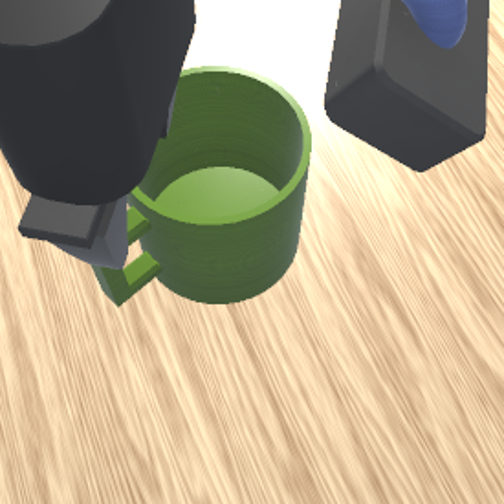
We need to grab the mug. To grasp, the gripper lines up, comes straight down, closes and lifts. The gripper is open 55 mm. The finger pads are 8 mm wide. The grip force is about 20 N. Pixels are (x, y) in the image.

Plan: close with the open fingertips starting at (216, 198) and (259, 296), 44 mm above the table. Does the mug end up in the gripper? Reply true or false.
true
